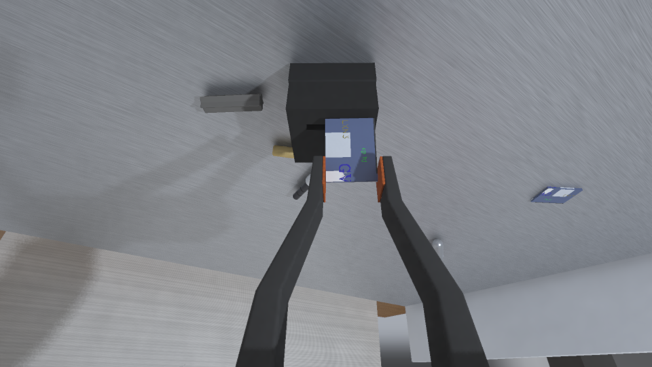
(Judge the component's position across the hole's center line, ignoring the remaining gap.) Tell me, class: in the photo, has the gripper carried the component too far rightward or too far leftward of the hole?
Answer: It has carried it too far rightward.

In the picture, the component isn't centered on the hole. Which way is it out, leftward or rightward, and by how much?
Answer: Rightward, 9 mm

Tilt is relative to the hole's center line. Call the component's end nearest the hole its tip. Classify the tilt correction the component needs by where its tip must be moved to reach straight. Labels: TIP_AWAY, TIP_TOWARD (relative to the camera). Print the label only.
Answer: TIP_AWAY

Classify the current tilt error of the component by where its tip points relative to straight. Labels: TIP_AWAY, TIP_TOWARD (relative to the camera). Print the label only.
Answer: TIP_TOWARD

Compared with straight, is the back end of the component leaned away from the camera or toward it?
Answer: Away from the camera

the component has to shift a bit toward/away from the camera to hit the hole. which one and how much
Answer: away, 8 mm

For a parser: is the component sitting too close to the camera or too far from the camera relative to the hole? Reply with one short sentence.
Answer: It is too close to the camera.
